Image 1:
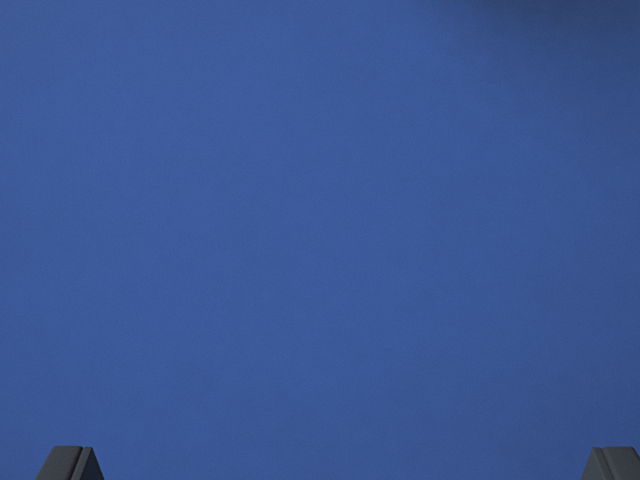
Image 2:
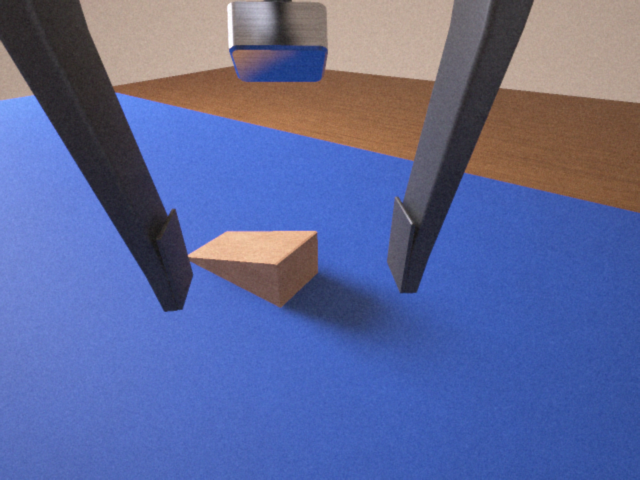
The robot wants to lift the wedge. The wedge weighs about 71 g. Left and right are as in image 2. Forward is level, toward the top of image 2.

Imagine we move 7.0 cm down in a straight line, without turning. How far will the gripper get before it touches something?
All the way
